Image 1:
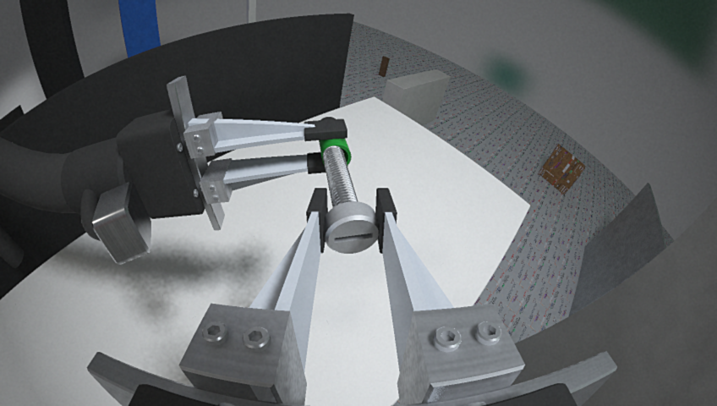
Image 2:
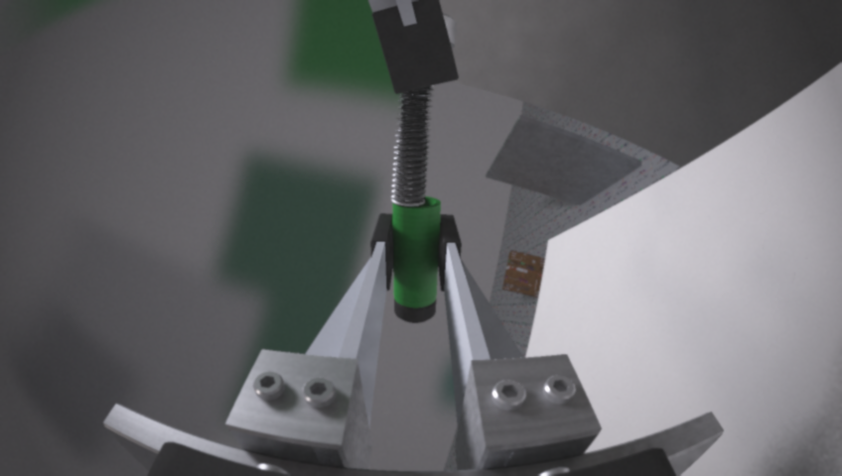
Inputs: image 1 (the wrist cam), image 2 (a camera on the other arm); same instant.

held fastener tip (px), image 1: (333, 154)
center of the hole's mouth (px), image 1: (336, 158)
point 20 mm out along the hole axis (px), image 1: (342, 176)
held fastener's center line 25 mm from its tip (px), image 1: (339, 180)
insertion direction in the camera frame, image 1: [-0.20, -0.62, 0.76]
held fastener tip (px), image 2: (408, 202)
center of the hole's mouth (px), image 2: (416, 201)
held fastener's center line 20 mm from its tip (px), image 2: (412, 144)
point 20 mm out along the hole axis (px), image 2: (417, 145)
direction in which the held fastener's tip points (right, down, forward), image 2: [-0.07, 0.92, 0.38]
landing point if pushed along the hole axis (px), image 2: (408, 203)
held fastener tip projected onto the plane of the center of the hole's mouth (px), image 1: (332, 154)
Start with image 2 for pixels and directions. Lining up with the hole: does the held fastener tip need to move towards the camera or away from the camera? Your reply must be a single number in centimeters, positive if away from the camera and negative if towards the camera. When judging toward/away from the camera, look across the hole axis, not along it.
0.22
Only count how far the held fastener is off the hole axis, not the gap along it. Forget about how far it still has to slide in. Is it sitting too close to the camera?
Yes
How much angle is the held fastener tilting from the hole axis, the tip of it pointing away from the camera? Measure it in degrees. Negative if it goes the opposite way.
0.1
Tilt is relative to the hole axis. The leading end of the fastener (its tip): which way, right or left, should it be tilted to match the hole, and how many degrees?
Right, 3.0°
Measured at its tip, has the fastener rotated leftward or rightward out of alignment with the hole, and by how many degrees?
Leftward, 3.0°
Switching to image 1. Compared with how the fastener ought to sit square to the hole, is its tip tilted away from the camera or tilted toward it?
Toward it
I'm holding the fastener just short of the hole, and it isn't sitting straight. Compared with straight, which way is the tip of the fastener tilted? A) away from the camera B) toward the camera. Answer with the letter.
B
